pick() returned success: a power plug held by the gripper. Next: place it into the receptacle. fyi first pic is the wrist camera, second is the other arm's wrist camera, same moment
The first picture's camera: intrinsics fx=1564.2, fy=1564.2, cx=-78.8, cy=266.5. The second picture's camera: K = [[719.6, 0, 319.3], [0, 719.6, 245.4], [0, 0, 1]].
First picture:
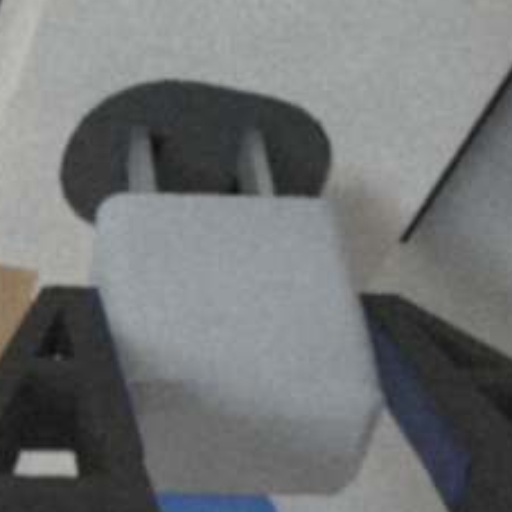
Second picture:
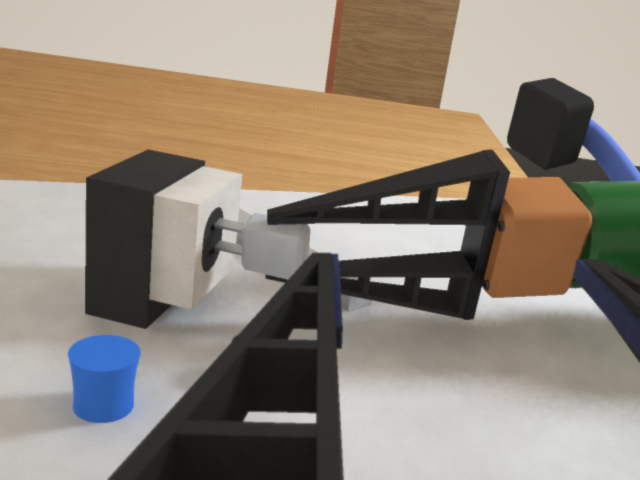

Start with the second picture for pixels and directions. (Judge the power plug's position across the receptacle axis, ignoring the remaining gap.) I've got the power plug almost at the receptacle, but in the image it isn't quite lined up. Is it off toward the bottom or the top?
top
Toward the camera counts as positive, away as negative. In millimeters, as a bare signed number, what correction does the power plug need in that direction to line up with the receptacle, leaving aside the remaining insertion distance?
2.7
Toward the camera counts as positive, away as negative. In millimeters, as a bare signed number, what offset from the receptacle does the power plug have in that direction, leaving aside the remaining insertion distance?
-2.7
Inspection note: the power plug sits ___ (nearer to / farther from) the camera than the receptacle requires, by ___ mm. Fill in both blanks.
Farther from, 2.7 mm
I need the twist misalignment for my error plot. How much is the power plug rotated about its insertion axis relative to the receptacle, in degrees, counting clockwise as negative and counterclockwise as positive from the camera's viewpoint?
12°
